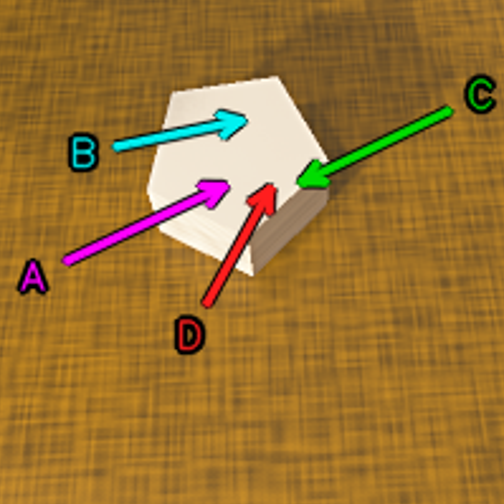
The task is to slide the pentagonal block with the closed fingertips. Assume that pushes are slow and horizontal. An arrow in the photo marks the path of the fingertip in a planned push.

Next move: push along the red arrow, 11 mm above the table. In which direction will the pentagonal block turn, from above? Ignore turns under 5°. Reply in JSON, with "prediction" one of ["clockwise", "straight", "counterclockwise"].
{"prediction": "counterclockwise"}
